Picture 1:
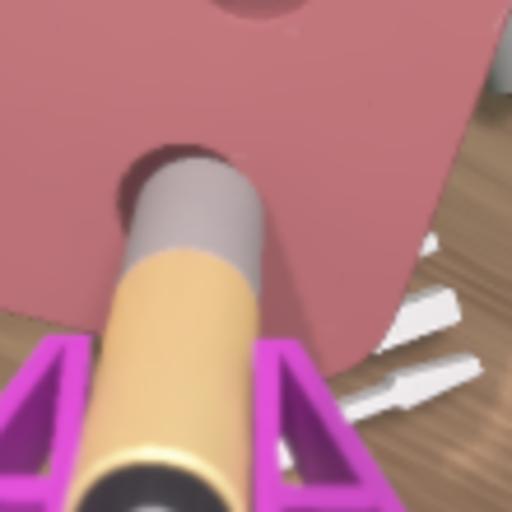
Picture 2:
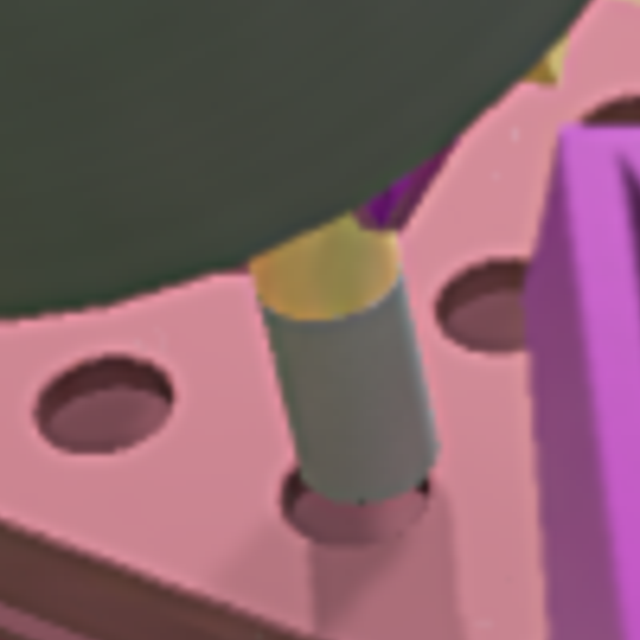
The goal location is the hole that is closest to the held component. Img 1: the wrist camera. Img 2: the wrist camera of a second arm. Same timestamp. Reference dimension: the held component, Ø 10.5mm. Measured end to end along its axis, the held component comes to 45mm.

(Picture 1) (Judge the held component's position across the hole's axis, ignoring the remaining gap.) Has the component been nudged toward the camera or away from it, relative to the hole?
Toward it

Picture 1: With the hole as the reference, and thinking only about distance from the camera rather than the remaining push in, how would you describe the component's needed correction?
Further from the camera

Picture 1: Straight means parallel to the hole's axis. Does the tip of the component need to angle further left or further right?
Further left

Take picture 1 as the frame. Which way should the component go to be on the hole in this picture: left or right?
left
